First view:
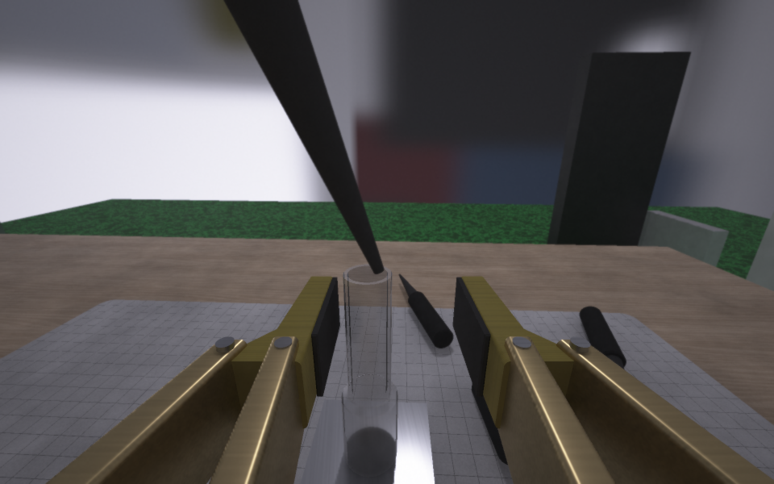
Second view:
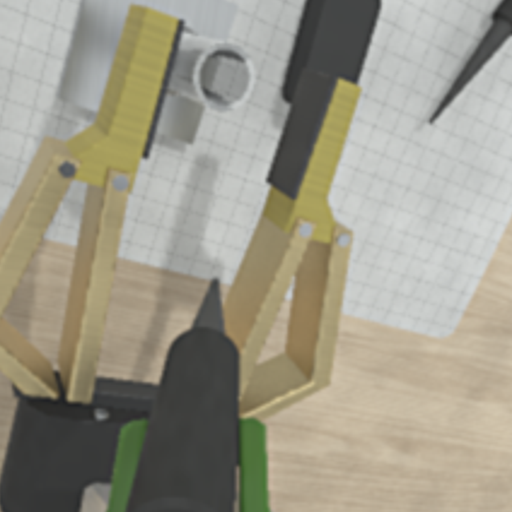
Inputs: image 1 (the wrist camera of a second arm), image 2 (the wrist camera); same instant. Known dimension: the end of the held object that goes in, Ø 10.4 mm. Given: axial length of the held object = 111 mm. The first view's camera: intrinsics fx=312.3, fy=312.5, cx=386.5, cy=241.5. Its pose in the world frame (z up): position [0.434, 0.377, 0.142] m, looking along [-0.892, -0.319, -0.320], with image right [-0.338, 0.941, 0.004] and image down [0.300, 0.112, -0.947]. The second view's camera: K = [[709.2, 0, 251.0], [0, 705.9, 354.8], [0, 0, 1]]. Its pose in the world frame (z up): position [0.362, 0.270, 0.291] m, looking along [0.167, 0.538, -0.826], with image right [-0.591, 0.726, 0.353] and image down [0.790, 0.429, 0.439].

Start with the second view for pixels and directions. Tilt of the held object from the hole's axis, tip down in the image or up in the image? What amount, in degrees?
Down, 3°
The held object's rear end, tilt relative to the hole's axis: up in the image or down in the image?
Up
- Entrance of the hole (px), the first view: x=367, y=273
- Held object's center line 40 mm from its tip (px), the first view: x=276, y=31
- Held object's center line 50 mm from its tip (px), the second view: x=204, y=356
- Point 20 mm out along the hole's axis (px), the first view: x=366, y=220
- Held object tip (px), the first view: x=379, y=271
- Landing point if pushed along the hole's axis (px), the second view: x=191, y=253
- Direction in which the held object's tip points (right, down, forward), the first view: [0.35, 0.87, 0.36]
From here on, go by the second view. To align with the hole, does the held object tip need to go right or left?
Right
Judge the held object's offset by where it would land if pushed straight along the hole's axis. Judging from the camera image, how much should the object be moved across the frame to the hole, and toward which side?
12 mm toward the right
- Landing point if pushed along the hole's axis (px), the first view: x=379, y=374
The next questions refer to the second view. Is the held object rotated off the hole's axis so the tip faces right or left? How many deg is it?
Right, 21°
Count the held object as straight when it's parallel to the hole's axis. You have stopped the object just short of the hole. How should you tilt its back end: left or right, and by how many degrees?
Right, 21°
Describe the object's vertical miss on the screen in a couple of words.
Too far down
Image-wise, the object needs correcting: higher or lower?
Higher
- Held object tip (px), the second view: x=215, y=280
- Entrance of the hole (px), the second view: x=224, y=77
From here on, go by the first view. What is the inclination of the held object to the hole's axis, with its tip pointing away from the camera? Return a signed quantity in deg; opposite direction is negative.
3
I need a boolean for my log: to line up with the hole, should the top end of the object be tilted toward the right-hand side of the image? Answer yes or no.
yes
